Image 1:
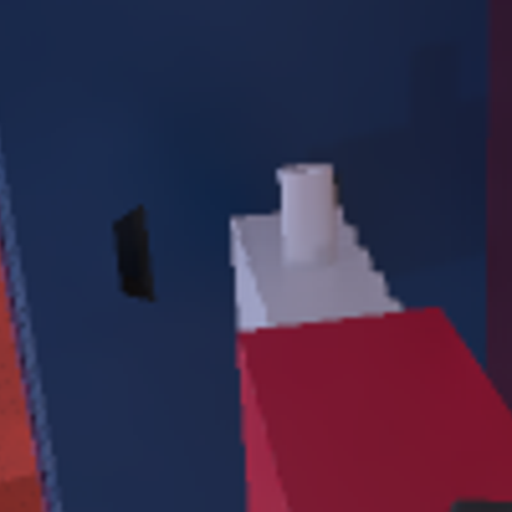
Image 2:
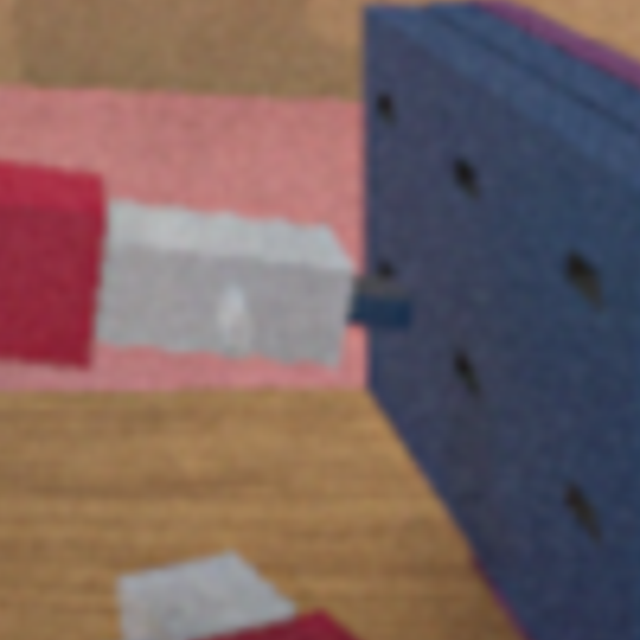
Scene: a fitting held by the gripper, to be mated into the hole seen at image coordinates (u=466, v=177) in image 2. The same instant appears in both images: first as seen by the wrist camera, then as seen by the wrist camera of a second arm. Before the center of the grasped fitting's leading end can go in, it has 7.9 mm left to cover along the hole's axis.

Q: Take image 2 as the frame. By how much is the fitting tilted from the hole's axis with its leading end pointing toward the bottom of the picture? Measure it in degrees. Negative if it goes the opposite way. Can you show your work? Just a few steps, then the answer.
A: Leading end at (403, 302)
30 mm back along its center line: (162, 276)
If it were straight, that would be at (160, 321)
The difference has a component of 45.0 px toward the top of the picture
At about 8.49 px/mm, that's 45.0 / 8.49 = 5.3 mm
Its tail end leans asin(5.3 / 30) = 10° that way, so its leading end points toward the bottom of the picture
=> 10
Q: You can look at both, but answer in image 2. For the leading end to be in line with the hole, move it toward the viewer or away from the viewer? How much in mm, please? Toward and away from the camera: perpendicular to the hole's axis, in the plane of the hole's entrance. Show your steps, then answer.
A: Image 2: leading end at (403, 302), hole at (466, 177)
Image 1: leading end at (279, 261), hole at (133, 256)
Let g be the gap along the axis, d the offset away from image 2's camera, and s the offset downward in image 2
s ≈ 14.7 mm
In image 2 it looks 8.7 mm out along the axis: 0.97 g + 0.25 d - 0.01 s = 8.7
In image 1 it looks 9.6 mm out along the axis: 0.4 g + 0.91 d + 0.14 s = 9.6
Solving: g = 7.9 mm, d = 4.8 mm
=> toward, 4.8 mm
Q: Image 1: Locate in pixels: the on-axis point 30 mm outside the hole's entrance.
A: (202, 358)
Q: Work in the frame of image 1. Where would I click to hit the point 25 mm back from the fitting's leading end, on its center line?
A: (317, 355)
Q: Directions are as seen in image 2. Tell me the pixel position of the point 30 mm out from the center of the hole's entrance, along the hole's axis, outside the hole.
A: (221, 191)
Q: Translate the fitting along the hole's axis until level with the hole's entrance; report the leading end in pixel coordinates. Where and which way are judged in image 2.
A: (464, 297)
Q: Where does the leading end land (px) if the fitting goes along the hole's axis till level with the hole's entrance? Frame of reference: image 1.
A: (258, 240)
